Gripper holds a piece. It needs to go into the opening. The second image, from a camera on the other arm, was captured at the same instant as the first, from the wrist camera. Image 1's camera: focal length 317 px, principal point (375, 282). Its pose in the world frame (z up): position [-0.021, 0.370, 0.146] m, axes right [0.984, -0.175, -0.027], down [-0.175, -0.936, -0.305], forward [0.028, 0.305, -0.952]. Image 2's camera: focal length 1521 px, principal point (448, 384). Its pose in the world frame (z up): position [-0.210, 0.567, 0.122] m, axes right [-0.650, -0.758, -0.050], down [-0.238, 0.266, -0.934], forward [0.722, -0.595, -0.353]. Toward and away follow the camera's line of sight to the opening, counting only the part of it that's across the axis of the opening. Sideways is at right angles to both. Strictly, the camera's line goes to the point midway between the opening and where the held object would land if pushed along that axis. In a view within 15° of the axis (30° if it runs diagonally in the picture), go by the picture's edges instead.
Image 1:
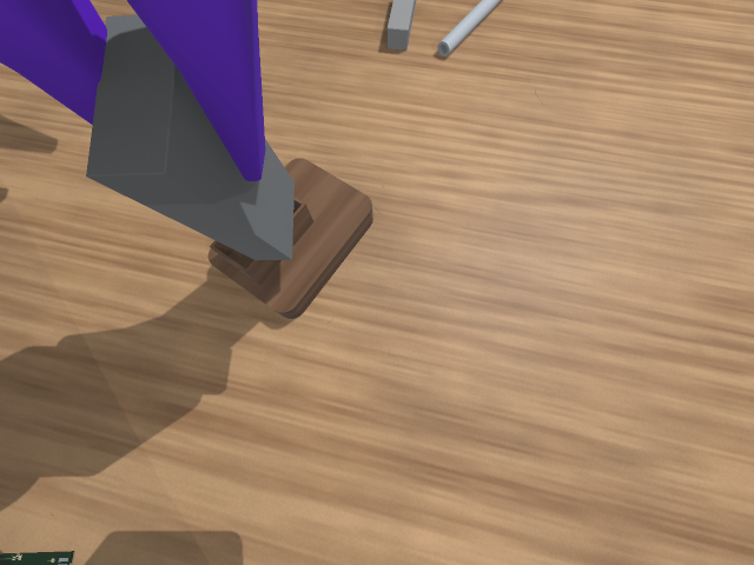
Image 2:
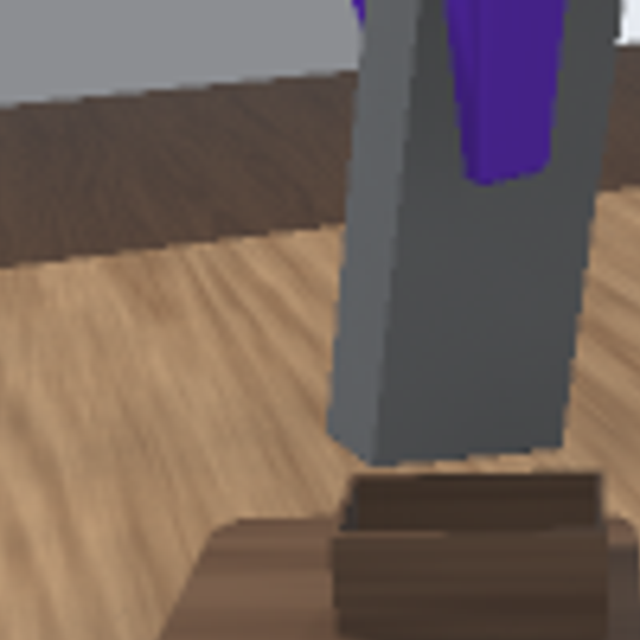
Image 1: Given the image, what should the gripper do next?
Tilt the piece's tail end 7 degrees right and 7 degrees away from the camera, pivoting on its leading end. Turn it 35 degrees clockwise, as seen from its tail end. Move the piece 6.5 mm left and 6.7 mm away from the camera. Then guide it straight in.
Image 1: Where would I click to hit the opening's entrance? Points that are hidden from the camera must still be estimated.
(258, 224)
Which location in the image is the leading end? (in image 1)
(275, 220)
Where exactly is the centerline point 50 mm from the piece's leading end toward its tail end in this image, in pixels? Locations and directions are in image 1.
(200, 151)
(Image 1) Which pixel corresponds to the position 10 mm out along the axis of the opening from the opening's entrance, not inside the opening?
(248, 212)
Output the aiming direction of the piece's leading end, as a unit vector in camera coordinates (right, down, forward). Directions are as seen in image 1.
[0.05, 0.14, 0.99]
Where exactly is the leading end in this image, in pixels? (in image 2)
(444, 442)
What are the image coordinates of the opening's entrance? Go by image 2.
(470, 502)
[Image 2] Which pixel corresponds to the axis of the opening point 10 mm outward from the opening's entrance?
(467, 437)
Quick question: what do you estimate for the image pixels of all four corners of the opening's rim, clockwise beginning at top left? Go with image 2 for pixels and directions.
(355, 477), (595, 474), (597, 529), (338, 531)
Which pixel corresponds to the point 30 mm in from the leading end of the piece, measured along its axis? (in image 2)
(468, 241)
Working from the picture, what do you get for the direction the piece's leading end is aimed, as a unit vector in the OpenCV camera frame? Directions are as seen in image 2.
[-0.11, 0.95, 0.29]
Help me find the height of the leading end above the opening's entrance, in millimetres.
5.7 mm
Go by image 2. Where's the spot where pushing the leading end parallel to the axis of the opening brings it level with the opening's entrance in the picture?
(446, 478)
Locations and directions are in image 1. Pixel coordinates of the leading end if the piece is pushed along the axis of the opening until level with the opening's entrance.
(280, 227)
